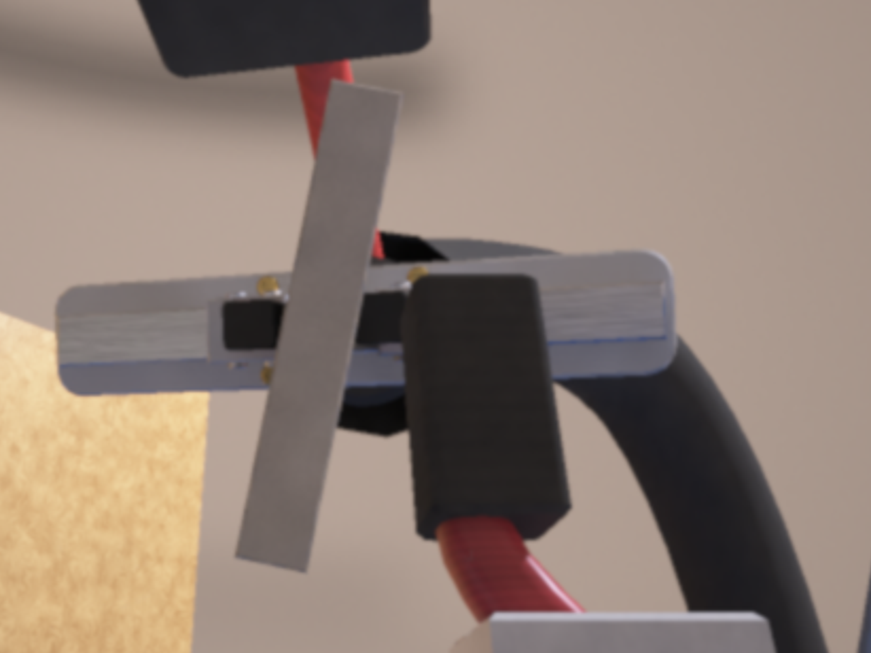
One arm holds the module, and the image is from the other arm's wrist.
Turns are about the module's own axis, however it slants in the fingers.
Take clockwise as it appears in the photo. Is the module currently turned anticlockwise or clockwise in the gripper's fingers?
Clockwise

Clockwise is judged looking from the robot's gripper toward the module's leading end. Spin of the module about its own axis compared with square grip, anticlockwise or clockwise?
Anticlockwise
